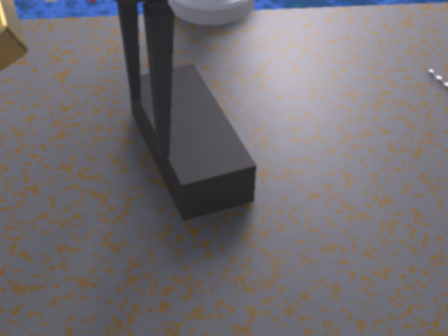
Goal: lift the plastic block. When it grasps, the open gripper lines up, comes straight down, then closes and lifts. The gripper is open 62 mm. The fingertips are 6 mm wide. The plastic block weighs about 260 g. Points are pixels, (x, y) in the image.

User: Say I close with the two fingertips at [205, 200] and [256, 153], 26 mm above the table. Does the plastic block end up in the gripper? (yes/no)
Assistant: no
